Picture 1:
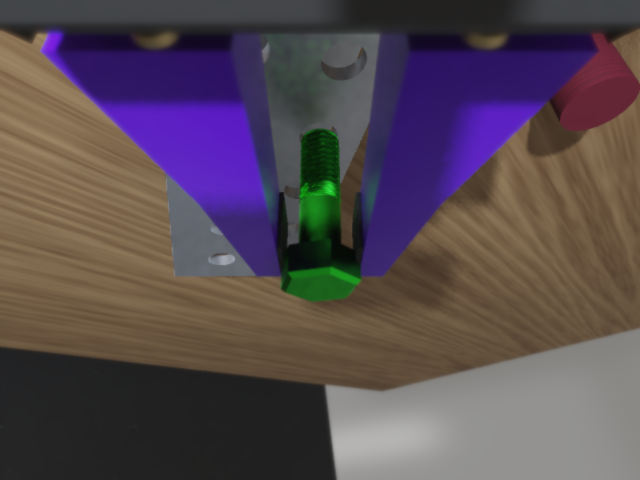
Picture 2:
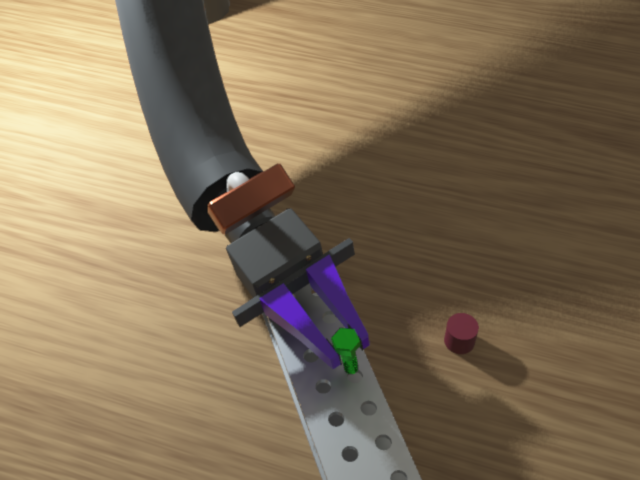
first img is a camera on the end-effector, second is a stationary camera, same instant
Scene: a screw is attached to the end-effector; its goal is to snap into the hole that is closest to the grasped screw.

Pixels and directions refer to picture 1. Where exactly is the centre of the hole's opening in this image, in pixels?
(318, 136)
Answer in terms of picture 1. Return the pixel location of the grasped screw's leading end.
(320, 140)
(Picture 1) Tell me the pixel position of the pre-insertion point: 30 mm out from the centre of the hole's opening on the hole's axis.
(330, 214)
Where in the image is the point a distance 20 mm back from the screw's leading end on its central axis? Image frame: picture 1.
(320, 194)
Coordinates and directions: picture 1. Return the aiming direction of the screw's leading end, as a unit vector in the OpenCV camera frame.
[0.00, -0.87, 0.48]
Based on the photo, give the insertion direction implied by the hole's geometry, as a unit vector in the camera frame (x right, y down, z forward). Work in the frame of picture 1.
[-0.12, -0.87, 0.48]
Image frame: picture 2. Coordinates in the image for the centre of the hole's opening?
(354, 376)
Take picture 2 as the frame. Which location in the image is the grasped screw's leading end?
(351, 368)
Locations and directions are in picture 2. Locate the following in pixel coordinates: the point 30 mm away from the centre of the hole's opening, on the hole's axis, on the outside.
(355, 356)
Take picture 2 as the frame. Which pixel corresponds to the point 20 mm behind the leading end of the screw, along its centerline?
(348, 356)
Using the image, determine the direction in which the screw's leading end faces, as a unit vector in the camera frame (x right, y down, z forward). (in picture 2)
[0.13, 0.57, 0.81]
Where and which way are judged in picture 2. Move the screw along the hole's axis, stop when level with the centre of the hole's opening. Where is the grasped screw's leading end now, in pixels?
(351, 371)
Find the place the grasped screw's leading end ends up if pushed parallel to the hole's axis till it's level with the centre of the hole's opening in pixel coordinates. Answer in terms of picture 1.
(317, 126)
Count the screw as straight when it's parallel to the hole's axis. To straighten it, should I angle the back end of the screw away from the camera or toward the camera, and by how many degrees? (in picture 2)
Away from the camera, 4 degrees
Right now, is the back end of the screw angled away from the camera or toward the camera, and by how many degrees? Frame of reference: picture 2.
Toward the camera, 4 degrees
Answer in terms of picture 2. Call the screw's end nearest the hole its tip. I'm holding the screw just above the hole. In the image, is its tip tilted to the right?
Yes
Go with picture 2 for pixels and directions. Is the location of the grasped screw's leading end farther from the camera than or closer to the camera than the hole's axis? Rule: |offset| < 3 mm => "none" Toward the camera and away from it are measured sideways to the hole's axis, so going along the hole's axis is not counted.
farther
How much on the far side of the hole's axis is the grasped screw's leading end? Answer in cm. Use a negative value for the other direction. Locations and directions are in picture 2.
0.37
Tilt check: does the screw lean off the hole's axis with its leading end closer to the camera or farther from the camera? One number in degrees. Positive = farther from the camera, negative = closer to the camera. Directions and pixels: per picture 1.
1
